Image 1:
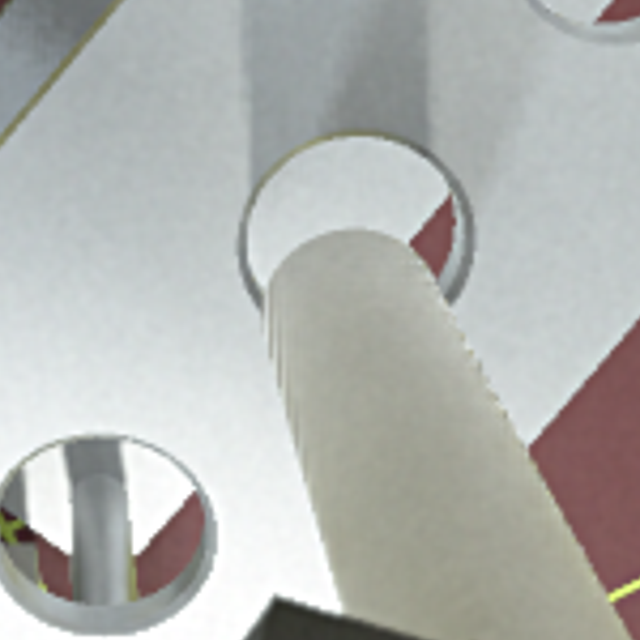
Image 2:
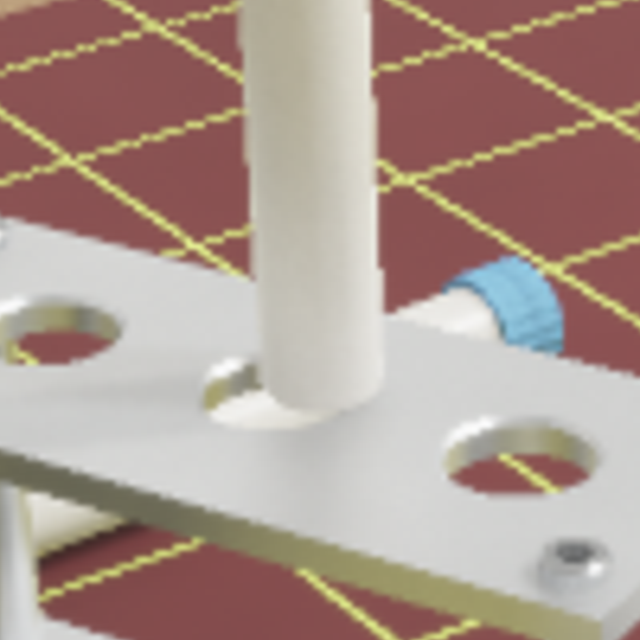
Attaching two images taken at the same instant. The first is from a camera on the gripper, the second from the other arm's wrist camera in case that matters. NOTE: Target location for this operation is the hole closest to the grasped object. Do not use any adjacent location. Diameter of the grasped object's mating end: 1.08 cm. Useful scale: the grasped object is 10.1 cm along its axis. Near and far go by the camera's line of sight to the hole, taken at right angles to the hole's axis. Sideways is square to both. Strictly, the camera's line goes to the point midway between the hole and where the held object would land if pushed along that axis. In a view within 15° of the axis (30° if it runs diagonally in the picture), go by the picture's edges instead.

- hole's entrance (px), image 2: x=275, y=390
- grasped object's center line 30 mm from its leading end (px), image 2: x=307, y=69
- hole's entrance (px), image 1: x=357, y=244
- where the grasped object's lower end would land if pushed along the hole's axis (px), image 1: x=348, y=307
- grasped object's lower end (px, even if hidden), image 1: x=349, y=308
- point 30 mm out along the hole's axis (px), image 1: x=442, y=434
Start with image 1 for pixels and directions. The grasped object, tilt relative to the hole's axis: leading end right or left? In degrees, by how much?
0 degrees
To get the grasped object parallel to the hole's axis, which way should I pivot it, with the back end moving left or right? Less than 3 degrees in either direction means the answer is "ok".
ok
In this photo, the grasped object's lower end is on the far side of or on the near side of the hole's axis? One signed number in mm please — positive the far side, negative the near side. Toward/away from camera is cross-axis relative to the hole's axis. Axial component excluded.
4
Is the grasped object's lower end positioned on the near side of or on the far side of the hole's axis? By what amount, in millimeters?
far side, 4 mm
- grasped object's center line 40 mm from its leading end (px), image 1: x=470, y=605
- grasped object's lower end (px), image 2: x=322, y=387
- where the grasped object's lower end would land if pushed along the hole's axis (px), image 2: x=322, y=388
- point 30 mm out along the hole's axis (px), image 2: x=258, y=73
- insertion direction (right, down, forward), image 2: [0.04, 0.84, 0.54]
